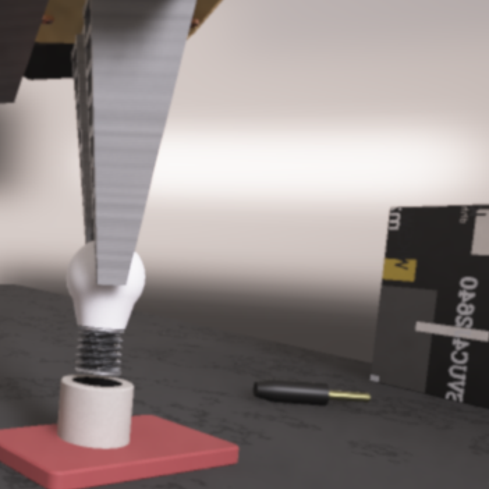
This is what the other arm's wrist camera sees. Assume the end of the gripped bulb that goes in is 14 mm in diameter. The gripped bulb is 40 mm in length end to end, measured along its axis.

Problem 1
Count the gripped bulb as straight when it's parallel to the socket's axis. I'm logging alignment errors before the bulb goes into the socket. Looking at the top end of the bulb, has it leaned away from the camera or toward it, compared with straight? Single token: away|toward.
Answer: away
